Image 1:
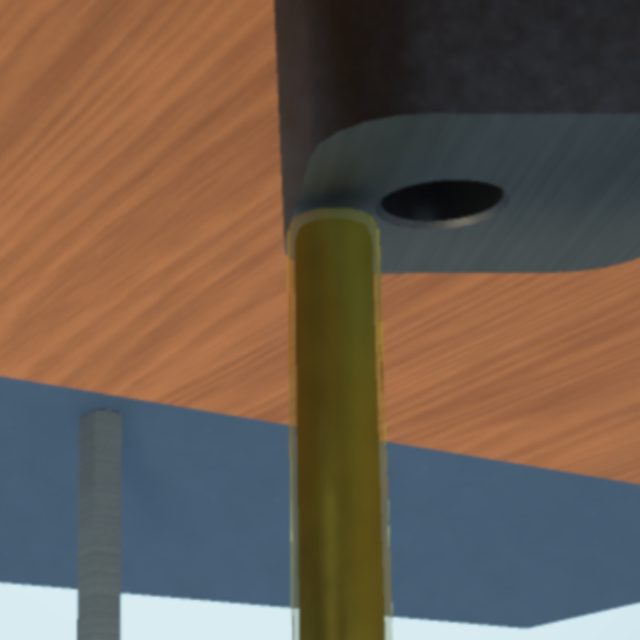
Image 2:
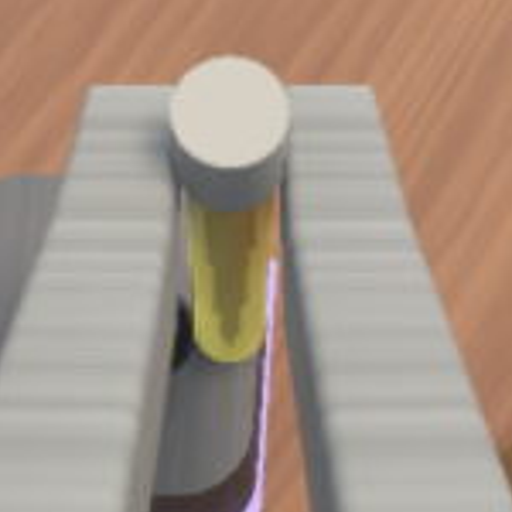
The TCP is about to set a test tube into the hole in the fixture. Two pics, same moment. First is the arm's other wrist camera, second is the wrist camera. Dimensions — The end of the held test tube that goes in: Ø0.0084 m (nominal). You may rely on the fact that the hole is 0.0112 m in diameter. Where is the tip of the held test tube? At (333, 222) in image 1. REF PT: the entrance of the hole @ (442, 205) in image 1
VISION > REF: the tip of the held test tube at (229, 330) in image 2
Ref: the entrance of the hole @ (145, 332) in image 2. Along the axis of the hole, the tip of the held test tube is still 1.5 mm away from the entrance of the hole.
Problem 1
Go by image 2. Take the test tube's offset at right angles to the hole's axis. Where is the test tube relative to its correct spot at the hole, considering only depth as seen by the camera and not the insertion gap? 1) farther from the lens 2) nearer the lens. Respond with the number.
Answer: 2
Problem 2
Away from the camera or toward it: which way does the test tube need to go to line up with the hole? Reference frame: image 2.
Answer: away
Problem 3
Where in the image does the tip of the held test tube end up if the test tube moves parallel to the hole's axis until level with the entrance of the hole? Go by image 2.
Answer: (230, 333)
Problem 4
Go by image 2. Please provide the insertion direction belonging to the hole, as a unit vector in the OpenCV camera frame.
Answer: [0.03, 0.46, 0.89]
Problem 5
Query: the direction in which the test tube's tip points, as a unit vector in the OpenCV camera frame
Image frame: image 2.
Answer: [0.00, 0.46, 0.89]
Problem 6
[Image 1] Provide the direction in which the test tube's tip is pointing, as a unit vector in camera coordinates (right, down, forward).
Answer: [0.00, -0.94, 0.34]
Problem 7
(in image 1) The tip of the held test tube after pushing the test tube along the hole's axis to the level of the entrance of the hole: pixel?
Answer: (332, 207)
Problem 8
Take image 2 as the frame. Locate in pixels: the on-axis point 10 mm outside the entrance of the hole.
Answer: (138, 309)
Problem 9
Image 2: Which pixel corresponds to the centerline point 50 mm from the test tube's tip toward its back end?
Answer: (229, 194)
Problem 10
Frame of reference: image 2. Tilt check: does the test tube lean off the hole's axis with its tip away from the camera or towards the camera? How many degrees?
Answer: 0°
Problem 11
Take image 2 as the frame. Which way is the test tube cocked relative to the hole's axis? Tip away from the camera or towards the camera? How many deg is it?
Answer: 0°
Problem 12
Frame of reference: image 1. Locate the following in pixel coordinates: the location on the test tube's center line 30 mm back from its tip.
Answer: (340, 553)
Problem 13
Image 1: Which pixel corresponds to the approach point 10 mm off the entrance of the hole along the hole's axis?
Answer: (450, 308)
